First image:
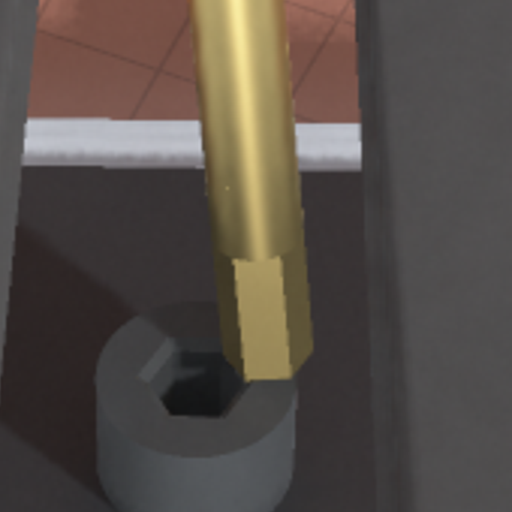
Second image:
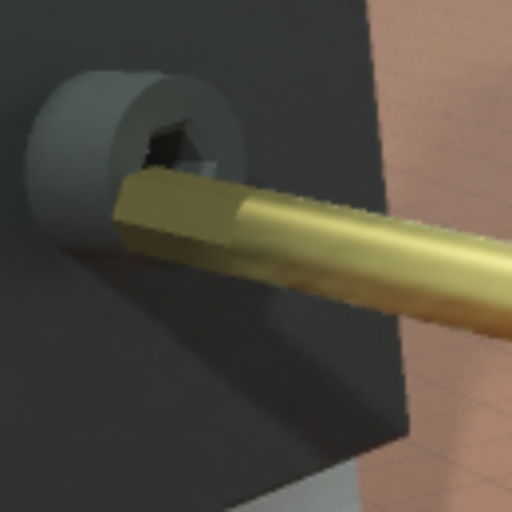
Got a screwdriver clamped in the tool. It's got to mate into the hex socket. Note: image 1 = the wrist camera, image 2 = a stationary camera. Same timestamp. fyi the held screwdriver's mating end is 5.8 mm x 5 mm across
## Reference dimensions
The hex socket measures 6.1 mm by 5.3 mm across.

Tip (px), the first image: [268, 356]
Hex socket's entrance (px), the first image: [196, 376]
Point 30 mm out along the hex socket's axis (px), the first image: [198, 21]
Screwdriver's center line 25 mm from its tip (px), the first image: [238, 30]
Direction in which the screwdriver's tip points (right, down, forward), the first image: [0.07, 0.89, 0.44]
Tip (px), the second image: [136, 207]
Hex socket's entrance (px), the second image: [178, 172]
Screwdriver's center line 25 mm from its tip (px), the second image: [454, 279]
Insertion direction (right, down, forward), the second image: [-0.71, -0.10, 0.69]
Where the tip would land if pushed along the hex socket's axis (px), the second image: [130, 206]
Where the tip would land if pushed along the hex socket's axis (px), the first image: [268, 362]

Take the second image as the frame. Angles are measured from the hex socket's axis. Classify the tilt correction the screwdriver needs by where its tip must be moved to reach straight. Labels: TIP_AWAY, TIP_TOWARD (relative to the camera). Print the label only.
TIP_AWAY

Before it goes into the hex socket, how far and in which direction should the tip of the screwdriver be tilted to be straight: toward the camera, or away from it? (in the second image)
7.3° away from the camera

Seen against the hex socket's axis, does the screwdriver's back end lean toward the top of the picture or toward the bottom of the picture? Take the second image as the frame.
Down

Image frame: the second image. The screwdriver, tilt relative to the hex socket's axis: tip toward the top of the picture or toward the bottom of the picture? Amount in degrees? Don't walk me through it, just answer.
Up, 6.0 degrees

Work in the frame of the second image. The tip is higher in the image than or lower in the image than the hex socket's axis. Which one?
Lower

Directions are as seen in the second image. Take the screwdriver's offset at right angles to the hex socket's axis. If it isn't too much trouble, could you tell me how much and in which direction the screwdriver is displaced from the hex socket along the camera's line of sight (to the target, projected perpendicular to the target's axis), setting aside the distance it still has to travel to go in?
4 mm toward the camera

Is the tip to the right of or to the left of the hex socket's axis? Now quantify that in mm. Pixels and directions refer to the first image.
Right, 5 mm
